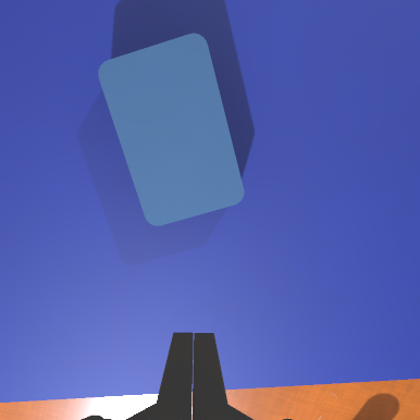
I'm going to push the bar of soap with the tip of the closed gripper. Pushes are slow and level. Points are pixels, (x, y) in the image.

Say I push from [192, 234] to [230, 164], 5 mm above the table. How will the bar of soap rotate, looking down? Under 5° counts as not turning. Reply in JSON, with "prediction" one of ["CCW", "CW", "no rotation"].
{"prediction": "CCW"}
